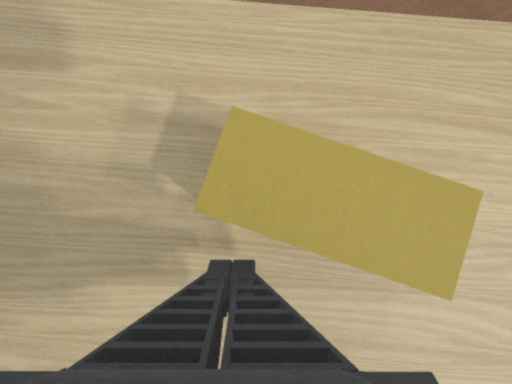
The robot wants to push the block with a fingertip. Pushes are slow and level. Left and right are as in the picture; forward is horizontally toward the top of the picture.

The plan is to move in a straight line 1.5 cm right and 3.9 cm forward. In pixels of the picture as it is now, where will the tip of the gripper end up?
(269, 172)

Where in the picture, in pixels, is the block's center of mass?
(324, 202)

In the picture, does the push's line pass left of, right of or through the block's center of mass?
Left of it

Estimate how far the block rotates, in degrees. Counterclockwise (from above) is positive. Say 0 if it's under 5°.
-29
